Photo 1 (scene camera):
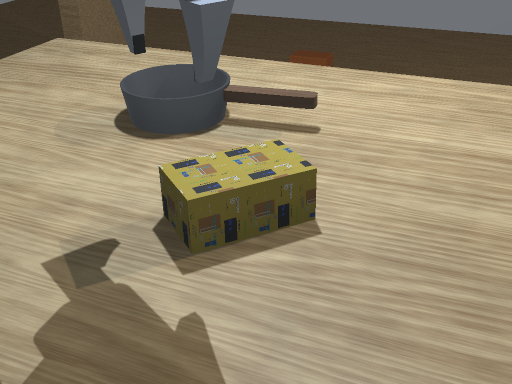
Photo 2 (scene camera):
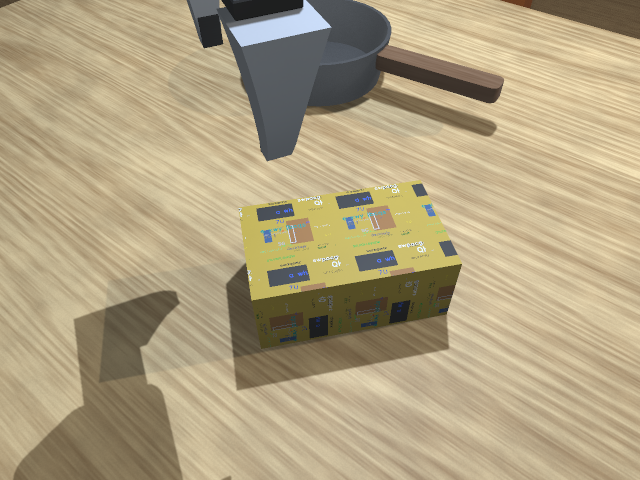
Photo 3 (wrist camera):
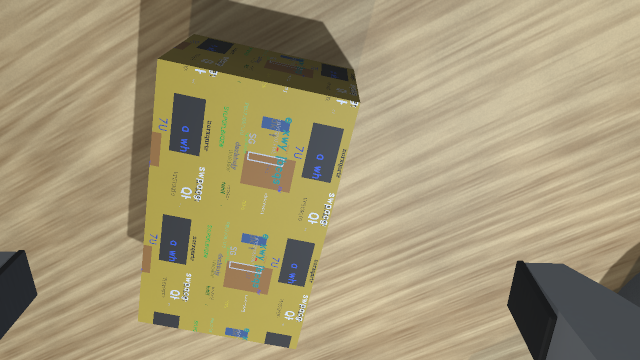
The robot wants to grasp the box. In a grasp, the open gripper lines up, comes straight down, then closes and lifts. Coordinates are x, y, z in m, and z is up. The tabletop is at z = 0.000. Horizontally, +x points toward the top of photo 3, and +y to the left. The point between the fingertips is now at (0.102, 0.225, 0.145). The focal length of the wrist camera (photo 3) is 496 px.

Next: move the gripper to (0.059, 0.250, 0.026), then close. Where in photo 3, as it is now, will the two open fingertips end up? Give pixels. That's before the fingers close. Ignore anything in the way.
(145, 190) and (350, 194)

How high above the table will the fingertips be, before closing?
0.026 m

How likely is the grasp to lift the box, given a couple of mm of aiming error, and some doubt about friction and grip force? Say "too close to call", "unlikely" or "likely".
likely
